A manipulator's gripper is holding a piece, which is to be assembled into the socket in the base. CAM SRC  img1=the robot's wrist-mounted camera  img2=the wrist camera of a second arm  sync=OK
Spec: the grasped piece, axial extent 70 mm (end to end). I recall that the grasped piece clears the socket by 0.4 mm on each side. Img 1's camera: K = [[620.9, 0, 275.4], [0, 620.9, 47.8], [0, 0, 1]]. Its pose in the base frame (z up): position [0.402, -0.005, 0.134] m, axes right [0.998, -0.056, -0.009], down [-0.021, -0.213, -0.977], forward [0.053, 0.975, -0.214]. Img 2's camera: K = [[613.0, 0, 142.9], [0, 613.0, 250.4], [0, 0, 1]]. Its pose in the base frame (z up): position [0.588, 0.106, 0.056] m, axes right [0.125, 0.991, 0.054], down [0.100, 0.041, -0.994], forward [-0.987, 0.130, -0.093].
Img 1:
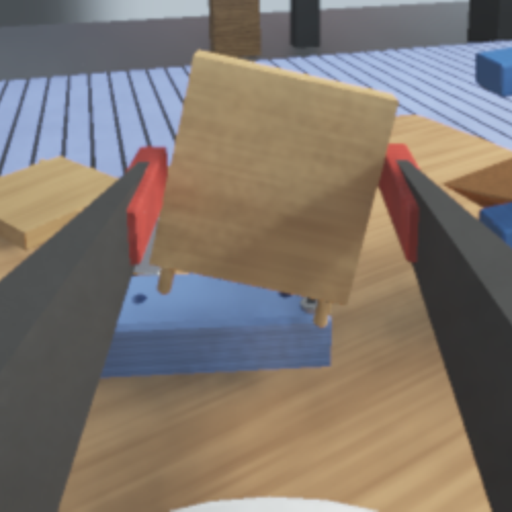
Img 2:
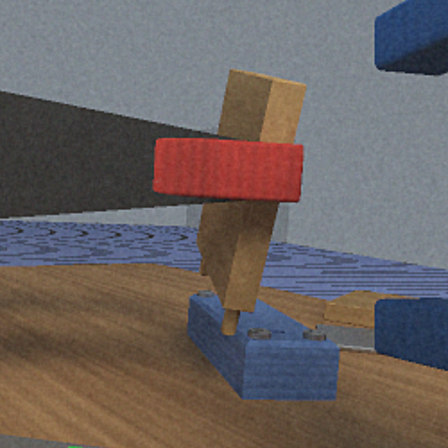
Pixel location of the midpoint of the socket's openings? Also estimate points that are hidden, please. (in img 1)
(212,295)
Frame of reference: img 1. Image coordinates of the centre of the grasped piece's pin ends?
(241,308)
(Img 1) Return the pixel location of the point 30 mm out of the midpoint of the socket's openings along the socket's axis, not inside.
(209,207)
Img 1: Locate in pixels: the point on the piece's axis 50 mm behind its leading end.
(280,143)
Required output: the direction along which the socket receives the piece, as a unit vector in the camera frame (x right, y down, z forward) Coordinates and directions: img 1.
[0.01, 0.98, 0.21]
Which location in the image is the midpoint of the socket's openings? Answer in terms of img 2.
(253,316)
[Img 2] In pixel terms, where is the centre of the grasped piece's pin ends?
(214,300)
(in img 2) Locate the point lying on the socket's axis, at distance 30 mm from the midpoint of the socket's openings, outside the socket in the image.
(259,227)
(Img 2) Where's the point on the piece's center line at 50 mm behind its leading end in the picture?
(247,144)
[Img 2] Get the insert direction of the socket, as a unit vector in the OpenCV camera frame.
[-0.05, 0.99, 0.09]
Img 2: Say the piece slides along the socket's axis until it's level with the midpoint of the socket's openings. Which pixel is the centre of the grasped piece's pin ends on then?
(213,320)
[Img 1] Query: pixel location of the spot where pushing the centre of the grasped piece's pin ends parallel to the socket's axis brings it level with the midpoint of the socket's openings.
(242,327)
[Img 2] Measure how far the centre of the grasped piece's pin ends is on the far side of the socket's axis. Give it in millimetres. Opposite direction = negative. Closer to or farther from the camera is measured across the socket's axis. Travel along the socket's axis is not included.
-13.4
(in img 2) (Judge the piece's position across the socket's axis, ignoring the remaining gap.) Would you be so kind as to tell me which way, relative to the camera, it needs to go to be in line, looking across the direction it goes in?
Away from the camera
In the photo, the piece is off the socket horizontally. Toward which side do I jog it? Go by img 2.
The right side
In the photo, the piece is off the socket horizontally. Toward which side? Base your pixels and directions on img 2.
The left side
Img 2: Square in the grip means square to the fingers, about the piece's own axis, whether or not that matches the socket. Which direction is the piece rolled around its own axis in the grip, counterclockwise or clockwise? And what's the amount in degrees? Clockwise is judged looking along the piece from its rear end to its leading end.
counterclockwise, 1°
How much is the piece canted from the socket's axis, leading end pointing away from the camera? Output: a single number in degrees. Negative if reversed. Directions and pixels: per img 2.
12
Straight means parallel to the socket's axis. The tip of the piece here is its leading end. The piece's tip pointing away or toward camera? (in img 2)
away
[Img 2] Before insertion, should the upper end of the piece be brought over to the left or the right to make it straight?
left
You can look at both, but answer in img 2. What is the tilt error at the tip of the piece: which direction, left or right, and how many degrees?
Left, 8°
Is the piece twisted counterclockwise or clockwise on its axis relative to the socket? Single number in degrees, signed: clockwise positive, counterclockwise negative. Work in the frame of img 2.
3
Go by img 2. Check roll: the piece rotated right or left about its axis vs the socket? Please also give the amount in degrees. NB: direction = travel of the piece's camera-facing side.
left, 3°
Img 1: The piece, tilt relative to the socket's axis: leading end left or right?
left
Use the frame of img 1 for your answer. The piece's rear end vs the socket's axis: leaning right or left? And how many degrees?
right, 14°
